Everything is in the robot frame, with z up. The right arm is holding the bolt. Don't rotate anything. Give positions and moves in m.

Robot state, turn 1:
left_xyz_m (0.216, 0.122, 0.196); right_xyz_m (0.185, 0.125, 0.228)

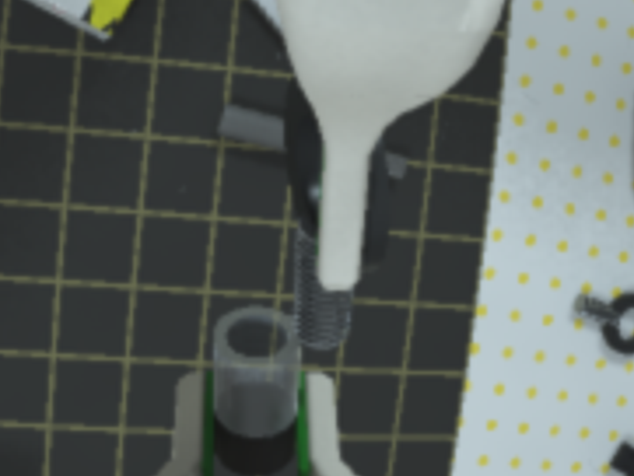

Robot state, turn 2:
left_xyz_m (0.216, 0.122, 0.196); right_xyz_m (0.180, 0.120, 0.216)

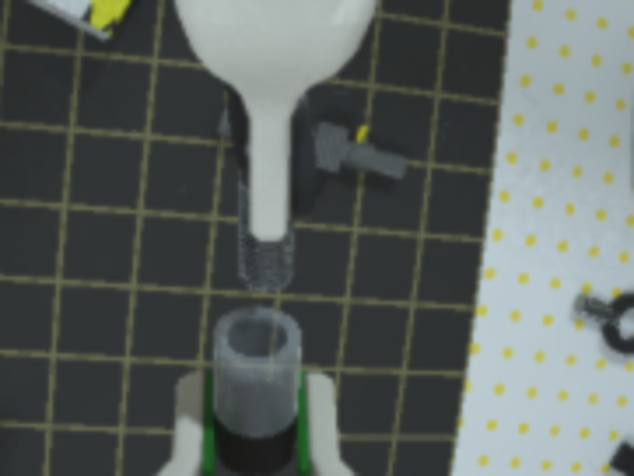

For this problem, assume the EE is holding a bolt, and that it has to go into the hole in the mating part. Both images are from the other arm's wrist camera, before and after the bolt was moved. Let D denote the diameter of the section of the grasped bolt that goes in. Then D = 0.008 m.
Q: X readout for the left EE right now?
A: 0.216 m

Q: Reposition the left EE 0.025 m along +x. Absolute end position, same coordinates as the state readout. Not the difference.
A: (0.241, 0.122, 0.196)
